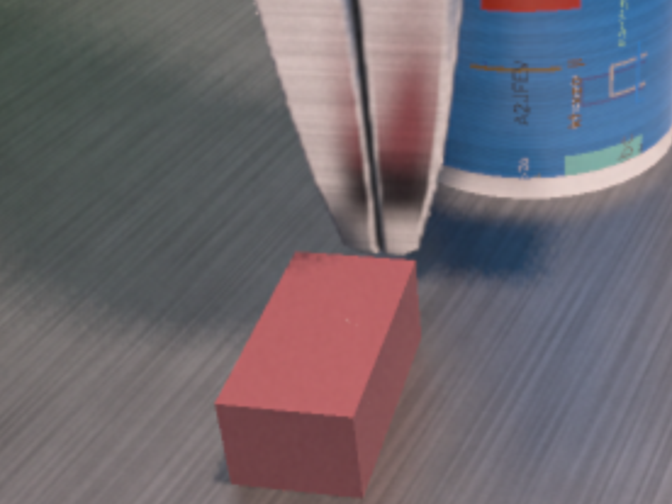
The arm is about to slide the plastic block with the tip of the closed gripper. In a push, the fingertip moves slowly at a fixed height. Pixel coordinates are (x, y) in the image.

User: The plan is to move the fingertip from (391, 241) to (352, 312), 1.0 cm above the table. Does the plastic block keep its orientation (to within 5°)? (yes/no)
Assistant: yes
